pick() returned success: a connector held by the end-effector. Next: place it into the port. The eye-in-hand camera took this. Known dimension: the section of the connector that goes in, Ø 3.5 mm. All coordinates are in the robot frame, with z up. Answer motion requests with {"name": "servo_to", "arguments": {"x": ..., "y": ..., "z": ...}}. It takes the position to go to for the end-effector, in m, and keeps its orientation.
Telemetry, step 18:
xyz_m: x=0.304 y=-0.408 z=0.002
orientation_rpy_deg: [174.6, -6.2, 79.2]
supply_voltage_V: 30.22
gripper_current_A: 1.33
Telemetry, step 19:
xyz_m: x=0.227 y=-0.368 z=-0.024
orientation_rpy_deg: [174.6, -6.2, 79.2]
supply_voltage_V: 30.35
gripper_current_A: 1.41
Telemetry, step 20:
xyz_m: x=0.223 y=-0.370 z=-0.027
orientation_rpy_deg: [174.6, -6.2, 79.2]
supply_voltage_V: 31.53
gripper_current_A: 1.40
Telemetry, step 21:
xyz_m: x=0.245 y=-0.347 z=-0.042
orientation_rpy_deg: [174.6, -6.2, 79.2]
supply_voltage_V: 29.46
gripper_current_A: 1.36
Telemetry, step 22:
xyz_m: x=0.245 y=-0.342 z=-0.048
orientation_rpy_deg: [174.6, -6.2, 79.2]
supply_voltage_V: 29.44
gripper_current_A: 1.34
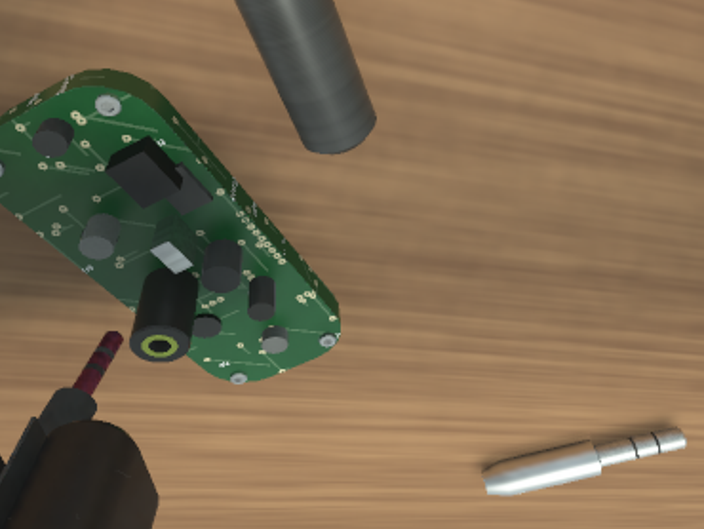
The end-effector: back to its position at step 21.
{"name": "servo_to", "arguments": {"x": 0.245, "y": -0.347, "z": -0.042}}
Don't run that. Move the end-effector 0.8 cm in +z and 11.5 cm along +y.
{"name": "servo_to", "arguments": {"x": 0.245, "y": -0.227, "z": -0.040}}
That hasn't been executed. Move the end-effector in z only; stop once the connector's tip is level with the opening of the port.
{"name": "servo_to", "arguments": {"x": 0.245, "y": -0.342, "z": -0.050}}
